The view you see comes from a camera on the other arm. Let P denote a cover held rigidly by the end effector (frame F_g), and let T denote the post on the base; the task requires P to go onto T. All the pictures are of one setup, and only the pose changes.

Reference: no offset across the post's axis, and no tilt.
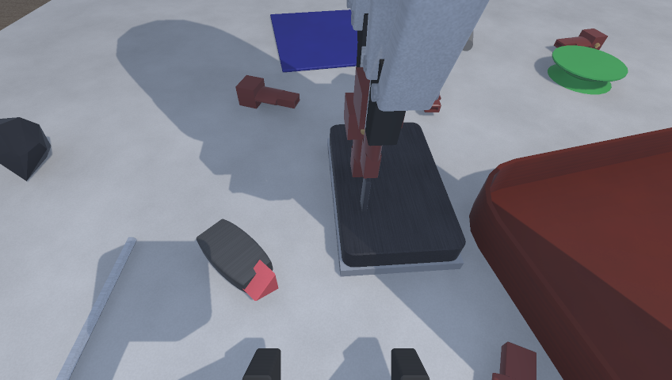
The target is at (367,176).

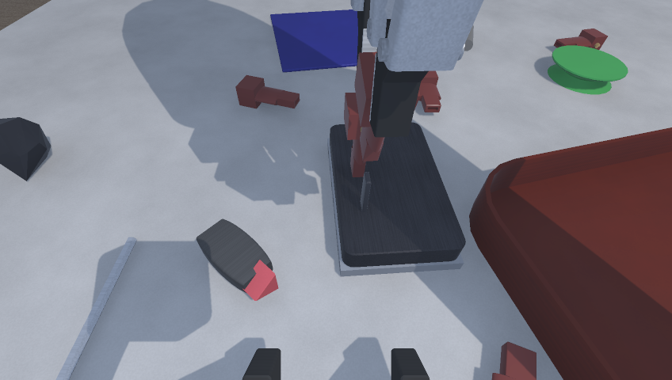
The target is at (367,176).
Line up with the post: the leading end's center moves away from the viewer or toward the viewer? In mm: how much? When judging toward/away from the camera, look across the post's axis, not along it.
0.4 mm away
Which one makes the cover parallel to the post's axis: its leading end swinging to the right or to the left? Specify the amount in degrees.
4 deg right
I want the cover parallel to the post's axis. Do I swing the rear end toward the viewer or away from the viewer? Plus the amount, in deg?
17 deg away

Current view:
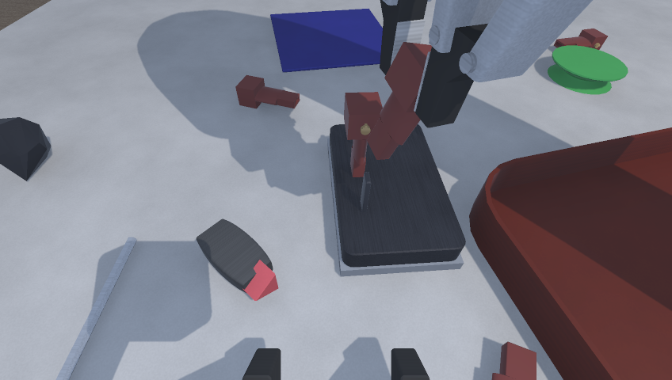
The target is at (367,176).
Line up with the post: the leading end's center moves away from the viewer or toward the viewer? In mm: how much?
1.8 mm toward
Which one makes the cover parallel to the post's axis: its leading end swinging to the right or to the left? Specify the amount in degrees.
18 deg right
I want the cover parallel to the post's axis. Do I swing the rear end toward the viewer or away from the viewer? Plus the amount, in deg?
1 deg away

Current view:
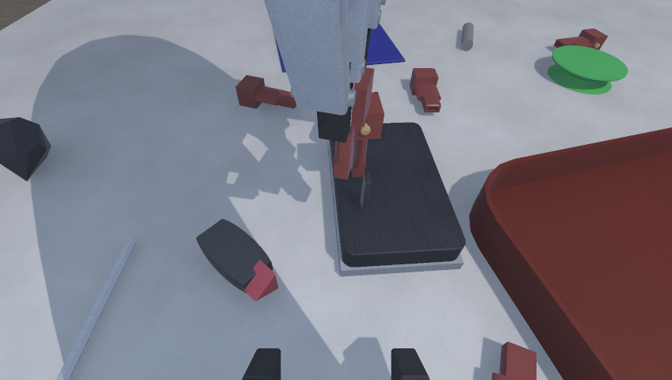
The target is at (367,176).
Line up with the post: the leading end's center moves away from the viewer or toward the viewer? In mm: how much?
2.1 mm away
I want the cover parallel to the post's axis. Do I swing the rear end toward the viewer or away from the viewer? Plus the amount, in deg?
6 deg toward
